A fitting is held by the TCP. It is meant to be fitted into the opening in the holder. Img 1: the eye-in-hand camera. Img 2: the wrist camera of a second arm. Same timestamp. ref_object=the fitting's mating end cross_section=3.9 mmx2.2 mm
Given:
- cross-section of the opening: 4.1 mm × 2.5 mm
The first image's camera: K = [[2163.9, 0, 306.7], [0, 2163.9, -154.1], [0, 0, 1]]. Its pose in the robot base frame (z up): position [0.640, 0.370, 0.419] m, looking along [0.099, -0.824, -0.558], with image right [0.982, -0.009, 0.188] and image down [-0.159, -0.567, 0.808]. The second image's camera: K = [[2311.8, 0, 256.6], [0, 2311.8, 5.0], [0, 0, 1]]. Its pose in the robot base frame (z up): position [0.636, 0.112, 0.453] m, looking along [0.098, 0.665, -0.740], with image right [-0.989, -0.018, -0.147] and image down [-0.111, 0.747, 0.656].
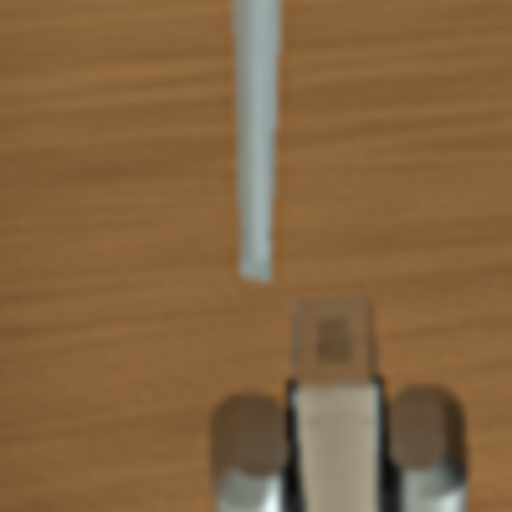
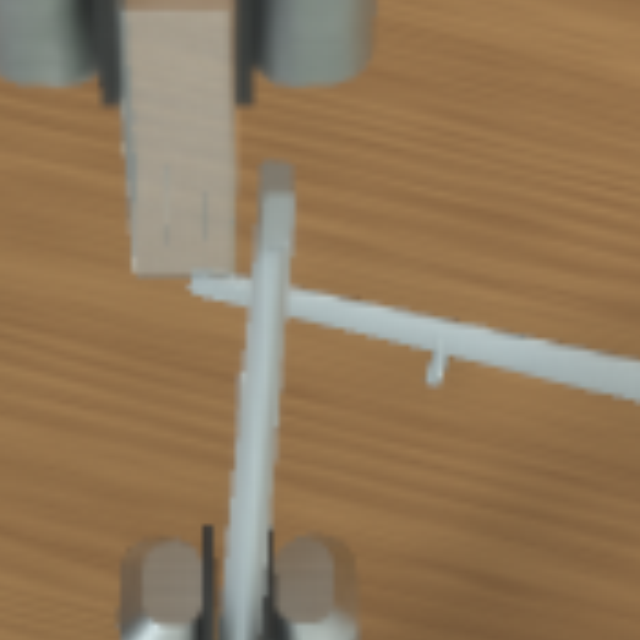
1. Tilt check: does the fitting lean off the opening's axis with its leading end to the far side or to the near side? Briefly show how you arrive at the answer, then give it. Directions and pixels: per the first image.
If it were straight, the fitting would be seen about 31° from end-on
It's seen about 27° from end-on
Its rear end leans 31 - 27 = 4° to the near side, so its leading end points to the far side
=> Far side
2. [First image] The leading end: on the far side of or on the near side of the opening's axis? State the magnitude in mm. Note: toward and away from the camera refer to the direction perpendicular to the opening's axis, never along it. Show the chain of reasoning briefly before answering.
The first image: leading end at (255, 263), opening at (333, 340)
The second image: leading end at (279, 177), opening at (186, 225)
Let g be the gap along the axis, d the offset away from the first image's camera, and s the offset to the right in the first image
s ≈ -5.5 mm
In the first image it looks 6.0 mm out along the axis: 0.48 g + 0.88 d + 0.03 s = 6.0
In the second image it looks -2.7 mm out along the axis: 0.59 g - 0.81 d - 0.07 s = -2.7
Solving: g = 2.5 mm, d = 5.6 mm
=> Far side, 5.6 mm
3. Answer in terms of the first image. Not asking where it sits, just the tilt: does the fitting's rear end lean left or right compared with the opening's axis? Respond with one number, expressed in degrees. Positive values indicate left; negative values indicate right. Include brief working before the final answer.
Leading end at (255, 263)
30 mm back along its center line: (256, 50)
If it were straight, that would be at (233, 27)
The difference has a component of 21.6 px right
At about 15.22 px/mm, that's 21.6 / 15.22 = 1.4 mm
Its rear end leans asin(1.4 / 30) = 3° that way, so its leading end points left
=> -3
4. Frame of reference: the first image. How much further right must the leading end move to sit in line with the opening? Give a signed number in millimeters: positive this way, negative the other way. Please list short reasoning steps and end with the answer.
Leading end at (255, 263), opening at (333, 340)
Gap along the axis ≈ 2.5 mm
Pushed straight in, it lands at (257, 279)
Its miss has a component of 71.7 px left
Scale that way ≈ 13.09 px/mm
Offset = 71.7 / 13.09 = 5.5 mm
=> 5.5
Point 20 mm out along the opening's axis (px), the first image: (326, 197)
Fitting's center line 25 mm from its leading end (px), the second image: (259, 409)
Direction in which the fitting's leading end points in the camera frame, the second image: [0.05, -0.70, -0.71]
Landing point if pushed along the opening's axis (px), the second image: (279, 153)
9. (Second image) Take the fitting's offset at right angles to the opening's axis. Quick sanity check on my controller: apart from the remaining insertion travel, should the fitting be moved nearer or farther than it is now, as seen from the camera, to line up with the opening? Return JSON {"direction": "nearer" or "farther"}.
{"direction": "nearer"}
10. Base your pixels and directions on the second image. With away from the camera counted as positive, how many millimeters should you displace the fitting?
-5.4 mm
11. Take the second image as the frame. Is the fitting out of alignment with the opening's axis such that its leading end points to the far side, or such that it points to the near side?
Far side
